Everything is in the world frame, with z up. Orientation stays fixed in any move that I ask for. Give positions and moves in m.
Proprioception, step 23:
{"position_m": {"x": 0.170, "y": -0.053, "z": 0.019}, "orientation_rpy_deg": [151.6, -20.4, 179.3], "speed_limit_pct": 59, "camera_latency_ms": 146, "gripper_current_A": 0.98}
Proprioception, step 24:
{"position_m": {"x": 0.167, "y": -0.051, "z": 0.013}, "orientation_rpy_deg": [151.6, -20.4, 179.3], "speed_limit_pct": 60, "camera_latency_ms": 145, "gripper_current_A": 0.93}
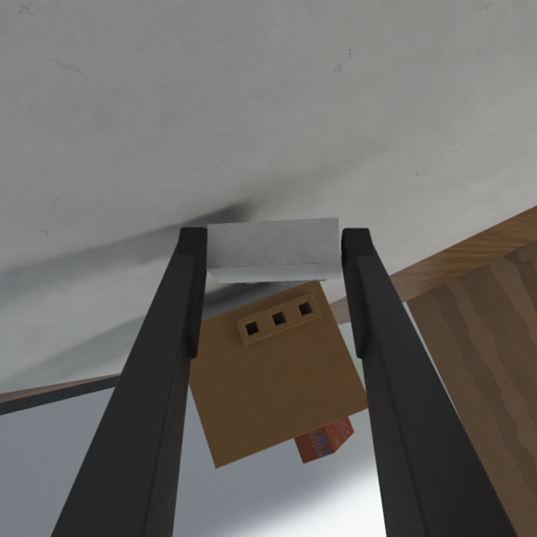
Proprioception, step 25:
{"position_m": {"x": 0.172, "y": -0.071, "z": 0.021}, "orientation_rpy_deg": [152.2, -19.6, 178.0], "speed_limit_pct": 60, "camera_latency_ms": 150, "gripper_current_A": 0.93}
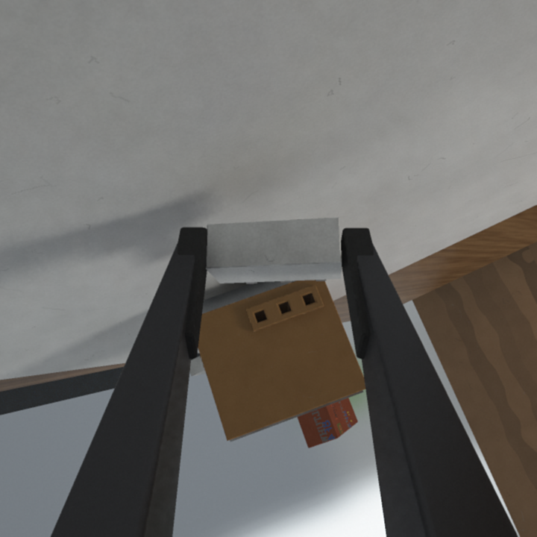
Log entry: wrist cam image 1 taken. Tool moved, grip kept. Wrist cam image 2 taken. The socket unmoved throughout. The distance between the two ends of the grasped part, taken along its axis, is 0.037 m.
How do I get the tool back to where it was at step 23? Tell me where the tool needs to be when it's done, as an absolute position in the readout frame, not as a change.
{"x": 0.170, "y": -0.053, "z": 0.019}
